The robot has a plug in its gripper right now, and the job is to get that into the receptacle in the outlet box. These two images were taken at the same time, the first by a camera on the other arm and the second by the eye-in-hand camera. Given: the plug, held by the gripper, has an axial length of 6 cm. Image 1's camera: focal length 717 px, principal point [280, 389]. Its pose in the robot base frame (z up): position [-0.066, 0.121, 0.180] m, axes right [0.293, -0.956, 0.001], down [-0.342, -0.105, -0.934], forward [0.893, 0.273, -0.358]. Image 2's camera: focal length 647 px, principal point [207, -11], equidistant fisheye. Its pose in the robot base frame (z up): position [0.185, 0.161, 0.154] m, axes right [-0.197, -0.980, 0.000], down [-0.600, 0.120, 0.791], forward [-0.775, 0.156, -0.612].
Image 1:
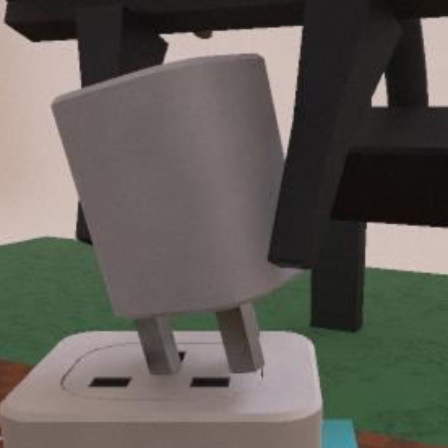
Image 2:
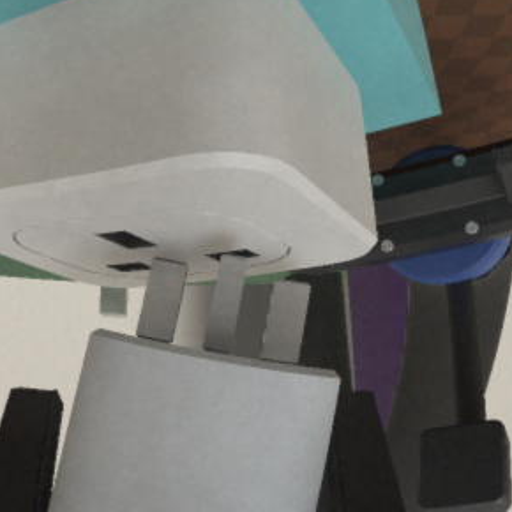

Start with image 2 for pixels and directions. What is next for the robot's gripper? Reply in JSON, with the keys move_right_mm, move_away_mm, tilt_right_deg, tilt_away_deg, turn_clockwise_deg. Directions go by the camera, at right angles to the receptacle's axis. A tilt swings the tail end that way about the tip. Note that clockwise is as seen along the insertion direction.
{"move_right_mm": -13.8, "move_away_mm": 5.5, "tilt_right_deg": 11, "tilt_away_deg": -6, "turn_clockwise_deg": -28}
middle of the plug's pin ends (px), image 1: [228, 355]
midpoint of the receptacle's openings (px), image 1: [166, 368]
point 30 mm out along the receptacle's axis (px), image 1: [158, 238]
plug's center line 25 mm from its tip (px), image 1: [201, 247]
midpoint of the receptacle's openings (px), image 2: [151, 250]
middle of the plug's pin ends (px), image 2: [233, 265]
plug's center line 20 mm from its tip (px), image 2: [209, 381]
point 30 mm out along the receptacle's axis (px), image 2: [147, 420]
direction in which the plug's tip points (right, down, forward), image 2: [0.19, -0.83, 0.52]
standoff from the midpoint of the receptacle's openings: 3.8 mm
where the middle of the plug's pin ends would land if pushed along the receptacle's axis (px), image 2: [232, 243]
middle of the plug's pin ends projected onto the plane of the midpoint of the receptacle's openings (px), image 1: [229, 371]
